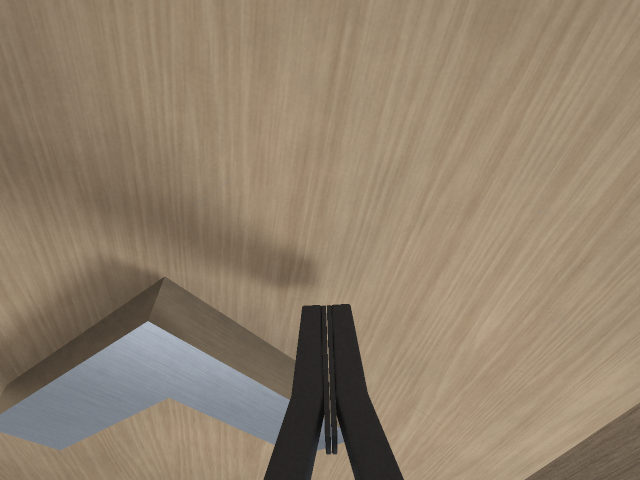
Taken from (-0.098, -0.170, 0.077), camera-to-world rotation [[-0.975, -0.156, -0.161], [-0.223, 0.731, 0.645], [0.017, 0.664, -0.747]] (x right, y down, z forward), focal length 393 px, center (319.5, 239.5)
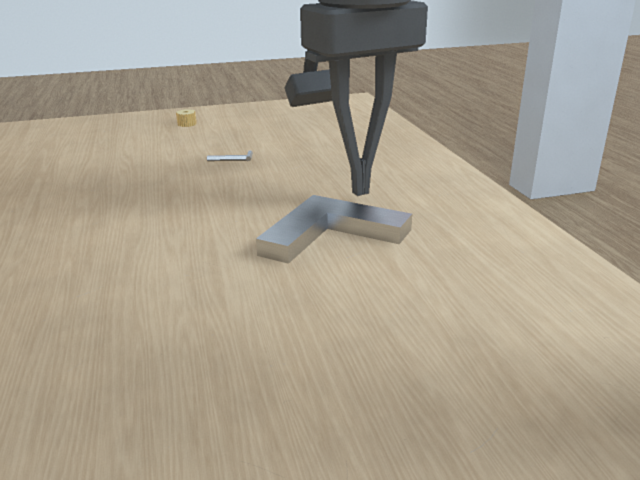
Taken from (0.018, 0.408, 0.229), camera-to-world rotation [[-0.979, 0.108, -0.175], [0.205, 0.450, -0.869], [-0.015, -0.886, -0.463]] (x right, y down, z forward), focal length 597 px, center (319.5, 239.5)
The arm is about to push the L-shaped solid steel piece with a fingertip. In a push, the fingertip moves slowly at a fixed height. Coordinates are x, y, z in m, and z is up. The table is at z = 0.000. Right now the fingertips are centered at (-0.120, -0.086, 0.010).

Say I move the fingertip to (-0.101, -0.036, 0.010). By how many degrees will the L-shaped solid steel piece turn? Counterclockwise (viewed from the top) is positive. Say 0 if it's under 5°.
-16
